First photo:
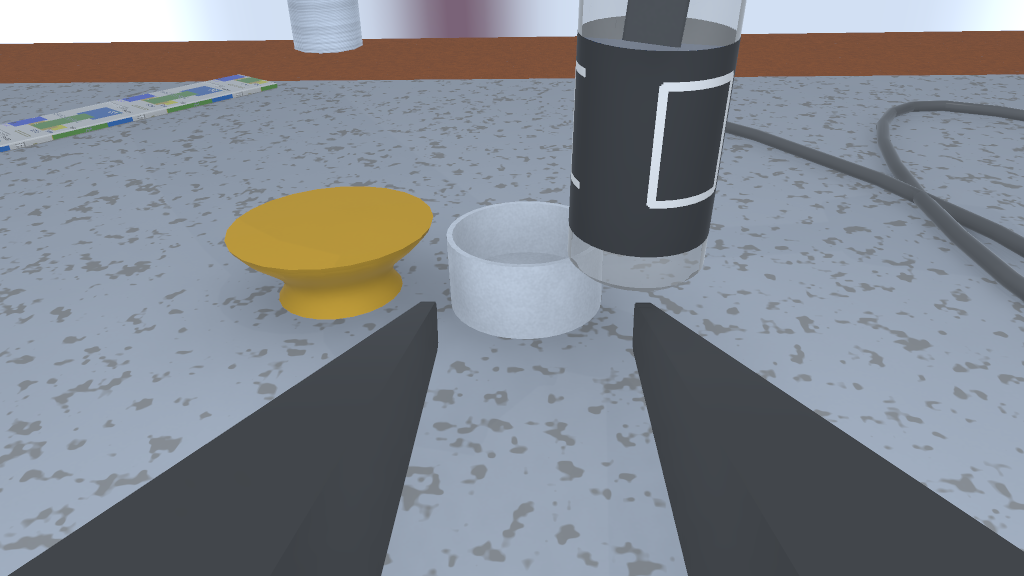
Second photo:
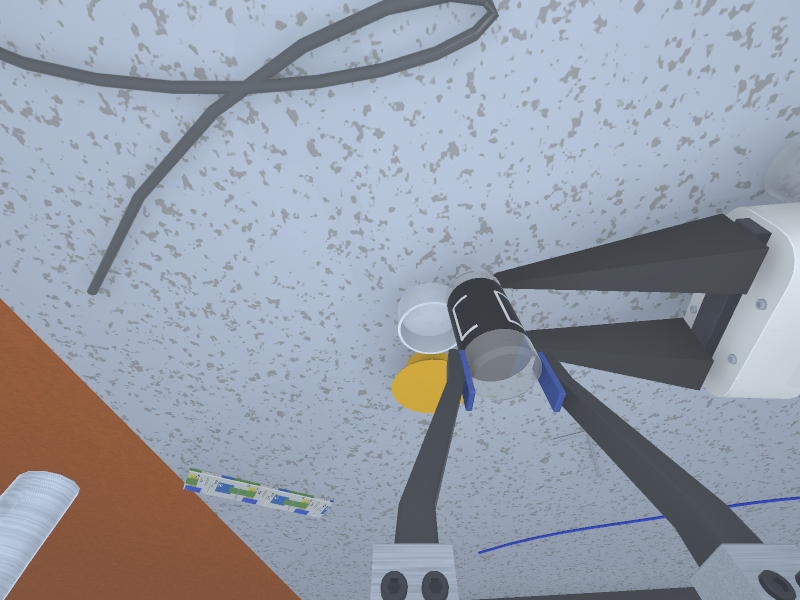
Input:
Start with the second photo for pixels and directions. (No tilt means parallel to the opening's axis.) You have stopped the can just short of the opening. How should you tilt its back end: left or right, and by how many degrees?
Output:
Left, 3°
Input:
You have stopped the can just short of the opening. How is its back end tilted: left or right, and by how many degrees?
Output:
Right, 3°
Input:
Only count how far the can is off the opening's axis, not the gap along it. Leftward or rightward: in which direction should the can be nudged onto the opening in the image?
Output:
Leftward
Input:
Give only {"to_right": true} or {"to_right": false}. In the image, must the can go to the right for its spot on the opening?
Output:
{"to_right": false}
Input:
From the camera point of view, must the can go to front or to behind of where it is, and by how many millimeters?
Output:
To behind, 23.2 mm
